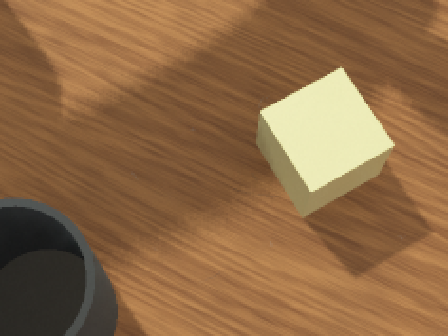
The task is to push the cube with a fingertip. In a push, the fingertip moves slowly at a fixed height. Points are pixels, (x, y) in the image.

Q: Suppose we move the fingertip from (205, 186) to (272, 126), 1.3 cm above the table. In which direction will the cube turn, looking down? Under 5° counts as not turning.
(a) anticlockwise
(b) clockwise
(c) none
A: b
